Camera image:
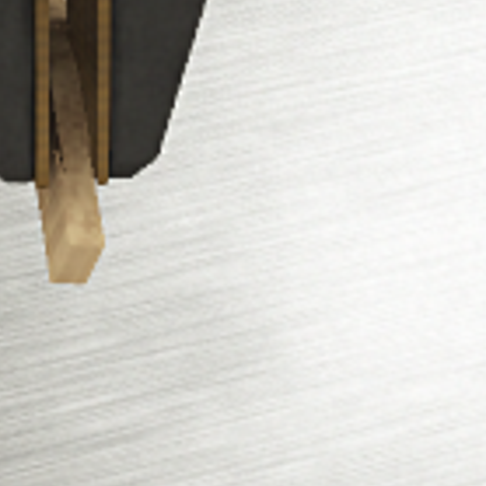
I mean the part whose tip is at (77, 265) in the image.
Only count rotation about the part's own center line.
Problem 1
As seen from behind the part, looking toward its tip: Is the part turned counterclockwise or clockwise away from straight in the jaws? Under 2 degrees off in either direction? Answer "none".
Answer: counterclockwise
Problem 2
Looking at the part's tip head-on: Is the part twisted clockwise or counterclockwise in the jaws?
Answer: clockwise
